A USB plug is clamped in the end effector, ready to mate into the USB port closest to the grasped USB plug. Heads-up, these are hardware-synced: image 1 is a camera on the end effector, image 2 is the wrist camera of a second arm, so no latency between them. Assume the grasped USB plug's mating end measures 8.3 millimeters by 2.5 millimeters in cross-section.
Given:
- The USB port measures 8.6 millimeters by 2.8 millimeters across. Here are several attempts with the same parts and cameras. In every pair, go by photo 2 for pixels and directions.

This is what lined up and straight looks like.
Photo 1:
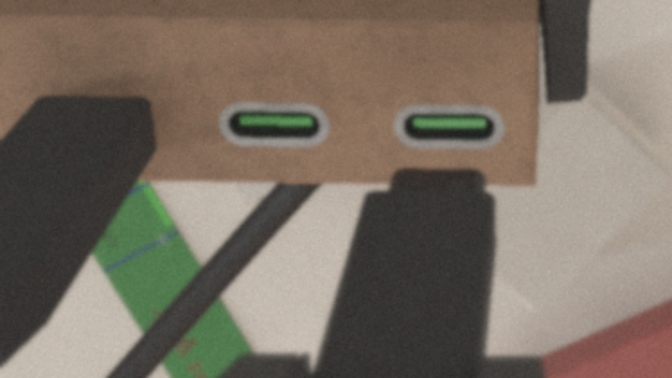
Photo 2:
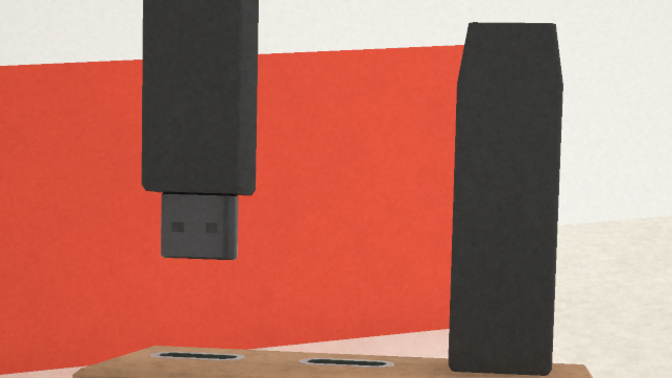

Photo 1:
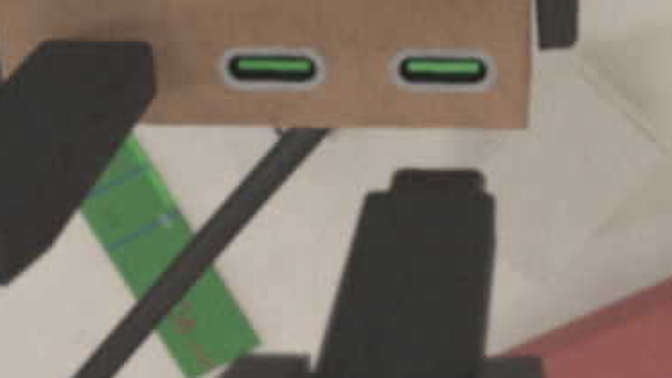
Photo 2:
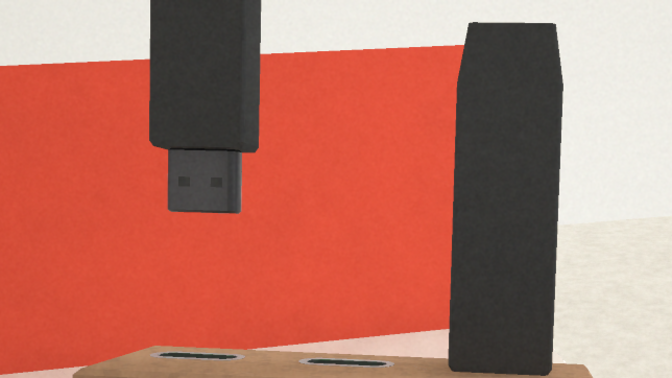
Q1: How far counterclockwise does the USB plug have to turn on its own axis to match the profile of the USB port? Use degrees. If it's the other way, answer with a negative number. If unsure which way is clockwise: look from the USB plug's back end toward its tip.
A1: 0

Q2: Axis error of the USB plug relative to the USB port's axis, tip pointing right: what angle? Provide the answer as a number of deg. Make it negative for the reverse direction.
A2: 0

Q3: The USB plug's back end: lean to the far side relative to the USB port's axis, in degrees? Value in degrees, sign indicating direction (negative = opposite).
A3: 0

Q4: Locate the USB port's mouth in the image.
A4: (197, 356)

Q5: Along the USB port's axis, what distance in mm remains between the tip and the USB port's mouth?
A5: 15.6 mm

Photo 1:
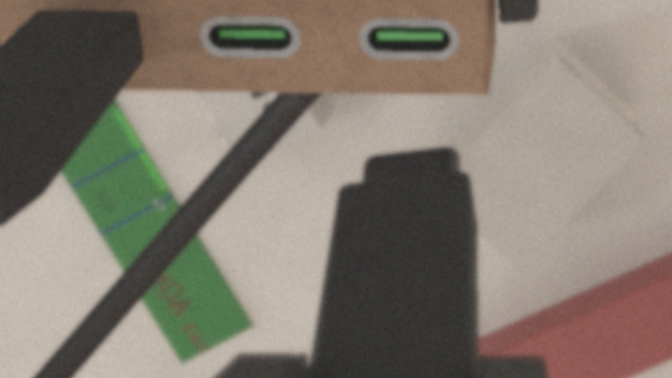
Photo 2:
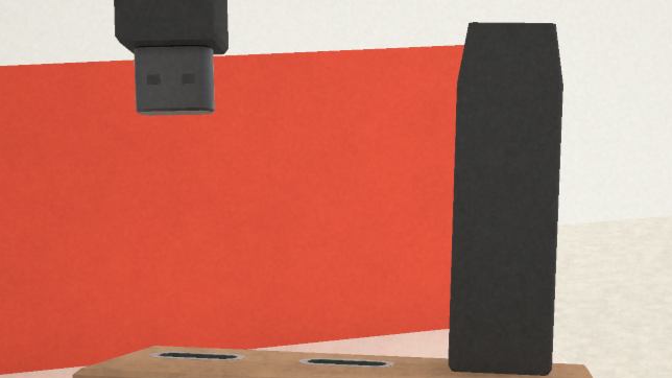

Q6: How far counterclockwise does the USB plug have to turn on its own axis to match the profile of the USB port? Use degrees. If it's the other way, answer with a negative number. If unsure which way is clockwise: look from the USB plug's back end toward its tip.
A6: -7

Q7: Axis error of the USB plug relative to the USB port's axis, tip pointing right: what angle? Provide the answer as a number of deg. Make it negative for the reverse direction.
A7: +2

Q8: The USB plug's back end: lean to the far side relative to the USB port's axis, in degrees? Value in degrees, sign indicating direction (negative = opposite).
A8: +5

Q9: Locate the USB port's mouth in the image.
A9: (197, 356)

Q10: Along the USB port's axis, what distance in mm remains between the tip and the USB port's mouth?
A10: 26.1 mm
